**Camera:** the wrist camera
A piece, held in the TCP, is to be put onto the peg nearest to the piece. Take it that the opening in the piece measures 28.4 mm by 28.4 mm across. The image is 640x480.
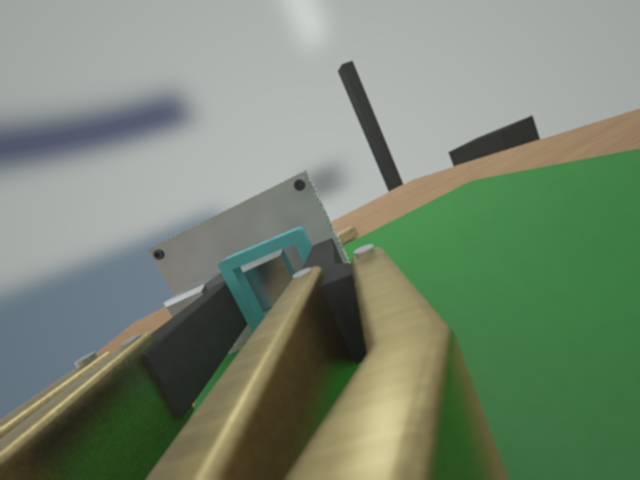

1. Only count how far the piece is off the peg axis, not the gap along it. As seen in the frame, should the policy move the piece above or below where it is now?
Below

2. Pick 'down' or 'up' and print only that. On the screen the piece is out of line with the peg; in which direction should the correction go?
down

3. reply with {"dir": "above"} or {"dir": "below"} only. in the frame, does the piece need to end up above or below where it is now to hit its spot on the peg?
{"dir": "below"}

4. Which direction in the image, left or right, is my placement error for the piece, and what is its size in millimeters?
Right, 5.2 mm

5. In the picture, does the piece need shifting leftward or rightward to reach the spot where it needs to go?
It needs shifting leftward.

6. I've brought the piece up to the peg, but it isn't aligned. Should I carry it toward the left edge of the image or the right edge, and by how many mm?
The left edge, 5.2 mm

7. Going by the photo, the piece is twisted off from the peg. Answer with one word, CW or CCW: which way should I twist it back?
CCW

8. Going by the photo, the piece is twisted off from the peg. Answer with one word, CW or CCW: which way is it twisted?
CW
